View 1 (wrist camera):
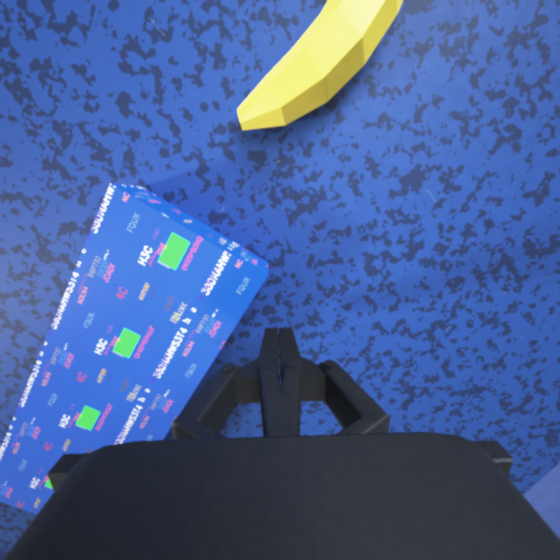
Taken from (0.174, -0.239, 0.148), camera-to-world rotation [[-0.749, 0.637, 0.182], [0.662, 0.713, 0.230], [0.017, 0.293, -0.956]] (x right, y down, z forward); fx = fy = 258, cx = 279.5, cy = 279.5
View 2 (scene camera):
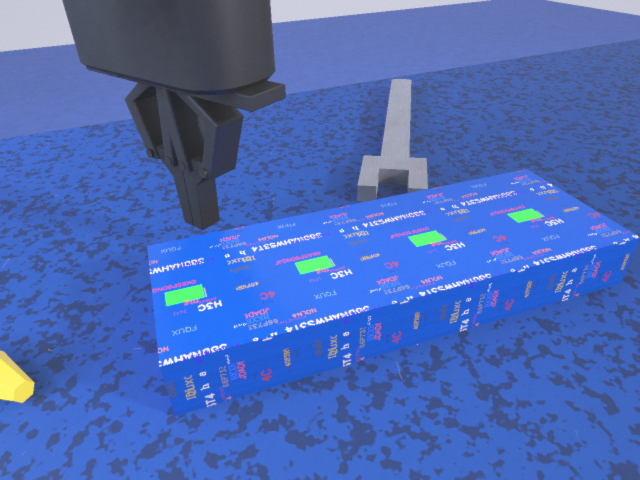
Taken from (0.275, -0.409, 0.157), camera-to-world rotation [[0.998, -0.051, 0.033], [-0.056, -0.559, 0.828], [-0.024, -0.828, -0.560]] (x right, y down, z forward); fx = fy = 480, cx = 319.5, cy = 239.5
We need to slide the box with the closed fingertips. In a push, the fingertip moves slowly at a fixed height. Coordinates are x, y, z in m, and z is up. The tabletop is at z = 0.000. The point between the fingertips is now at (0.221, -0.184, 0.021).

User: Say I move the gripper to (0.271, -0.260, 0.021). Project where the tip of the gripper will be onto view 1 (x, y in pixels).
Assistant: (110, 298)

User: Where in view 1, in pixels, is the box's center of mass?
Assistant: (119, 383)

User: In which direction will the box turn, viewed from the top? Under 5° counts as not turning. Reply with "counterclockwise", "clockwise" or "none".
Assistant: counterclockwise

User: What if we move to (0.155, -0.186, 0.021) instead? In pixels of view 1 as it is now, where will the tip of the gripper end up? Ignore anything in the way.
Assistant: (374, 256)

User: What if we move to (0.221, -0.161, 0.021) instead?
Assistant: (306, 364)

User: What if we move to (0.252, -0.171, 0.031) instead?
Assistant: (252, 397)

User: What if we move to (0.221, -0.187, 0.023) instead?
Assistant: (275, 335)
